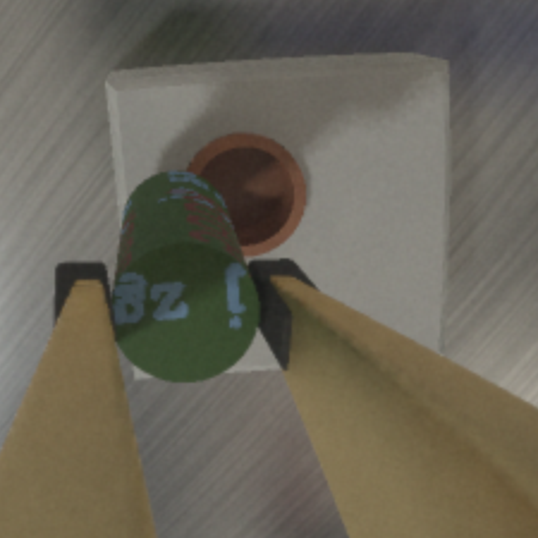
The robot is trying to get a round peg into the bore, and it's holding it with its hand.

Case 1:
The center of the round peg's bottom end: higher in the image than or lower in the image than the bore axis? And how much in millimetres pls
Lower, 3.0 mm

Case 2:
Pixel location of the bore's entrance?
[244, 197]

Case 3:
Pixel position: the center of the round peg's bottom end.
[175, 222]

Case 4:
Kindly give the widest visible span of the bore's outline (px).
101 px

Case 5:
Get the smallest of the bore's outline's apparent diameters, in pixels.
98 px

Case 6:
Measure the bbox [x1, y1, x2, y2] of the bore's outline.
[193, 146, 294, 245]

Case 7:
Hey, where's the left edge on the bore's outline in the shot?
[193, 195]

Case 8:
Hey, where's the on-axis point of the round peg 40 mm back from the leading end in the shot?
[183, 303]

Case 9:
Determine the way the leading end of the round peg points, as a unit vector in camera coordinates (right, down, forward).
[0.09, -0.34, 0.94]

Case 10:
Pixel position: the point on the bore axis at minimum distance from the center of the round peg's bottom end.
[249, 208]
